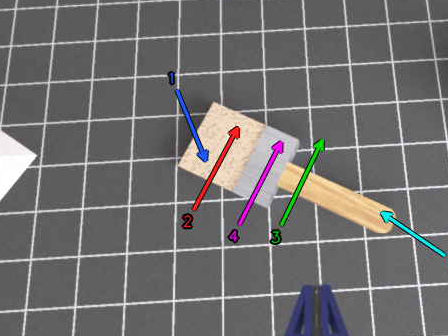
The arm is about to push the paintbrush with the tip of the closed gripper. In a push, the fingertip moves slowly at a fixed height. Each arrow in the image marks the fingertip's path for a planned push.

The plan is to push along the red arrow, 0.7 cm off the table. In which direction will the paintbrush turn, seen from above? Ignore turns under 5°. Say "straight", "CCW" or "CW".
CW
